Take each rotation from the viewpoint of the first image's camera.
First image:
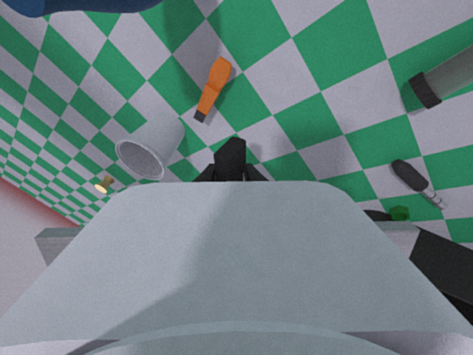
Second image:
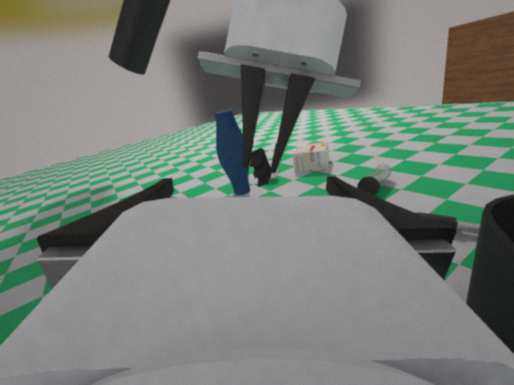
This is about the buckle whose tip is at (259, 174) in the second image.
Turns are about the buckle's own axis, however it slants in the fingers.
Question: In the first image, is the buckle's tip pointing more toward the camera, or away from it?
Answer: away

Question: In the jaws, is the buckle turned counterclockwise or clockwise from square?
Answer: clockwise

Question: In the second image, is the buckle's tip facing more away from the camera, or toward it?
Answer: toward
